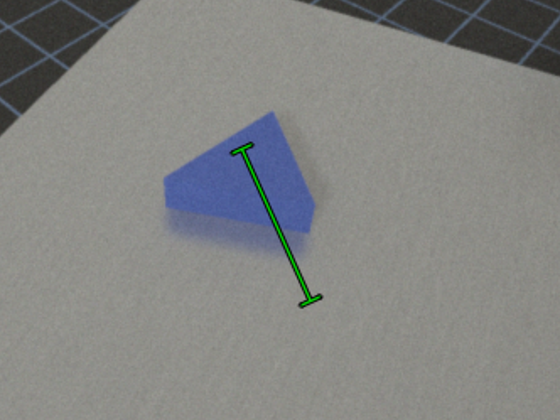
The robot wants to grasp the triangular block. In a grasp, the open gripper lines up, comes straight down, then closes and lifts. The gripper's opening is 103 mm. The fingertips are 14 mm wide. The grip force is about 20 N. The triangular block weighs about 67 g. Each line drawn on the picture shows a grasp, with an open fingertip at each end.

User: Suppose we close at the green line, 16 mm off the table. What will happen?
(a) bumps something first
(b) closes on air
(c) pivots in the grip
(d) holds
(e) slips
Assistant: a
